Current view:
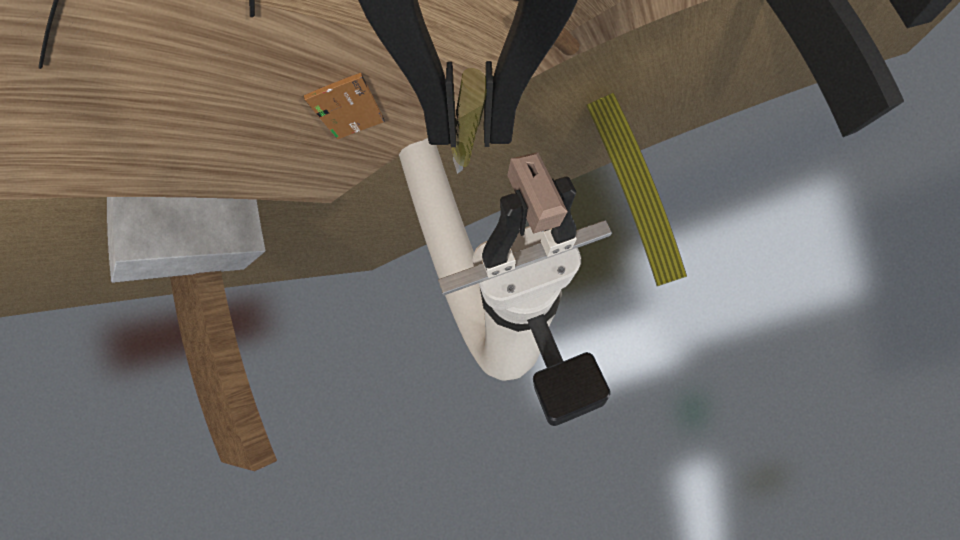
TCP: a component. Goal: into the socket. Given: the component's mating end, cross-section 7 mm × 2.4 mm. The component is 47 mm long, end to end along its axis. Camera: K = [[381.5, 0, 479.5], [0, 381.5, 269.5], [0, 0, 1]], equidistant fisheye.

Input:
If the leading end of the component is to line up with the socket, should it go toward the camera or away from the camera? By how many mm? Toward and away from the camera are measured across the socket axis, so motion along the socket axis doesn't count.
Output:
9 mm away

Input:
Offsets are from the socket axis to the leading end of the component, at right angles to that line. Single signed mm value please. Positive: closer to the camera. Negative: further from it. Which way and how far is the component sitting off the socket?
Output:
9

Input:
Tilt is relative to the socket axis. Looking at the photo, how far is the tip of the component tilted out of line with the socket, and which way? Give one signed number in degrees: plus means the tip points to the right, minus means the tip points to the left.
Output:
-6°

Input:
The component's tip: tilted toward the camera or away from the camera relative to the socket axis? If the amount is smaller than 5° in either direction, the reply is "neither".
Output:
neither

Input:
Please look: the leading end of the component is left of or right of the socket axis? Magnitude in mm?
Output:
30 mm left

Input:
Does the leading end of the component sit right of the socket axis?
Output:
no

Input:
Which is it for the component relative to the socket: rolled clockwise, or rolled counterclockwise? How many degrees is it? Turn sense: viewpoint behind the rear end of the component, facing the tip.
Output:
3° clockwise

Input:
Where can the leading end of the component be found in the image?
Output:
[457, 166]

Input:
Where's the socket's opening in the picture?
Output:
[532, 168]

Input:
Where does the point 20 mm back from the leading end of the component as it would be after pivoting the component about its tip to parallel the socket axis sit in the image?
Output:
[457, 134]

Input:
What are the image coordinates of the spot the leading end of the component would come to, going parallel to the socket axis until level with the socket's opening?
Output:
[457, 175]

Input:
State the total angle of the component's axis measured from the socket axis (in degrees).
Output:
6
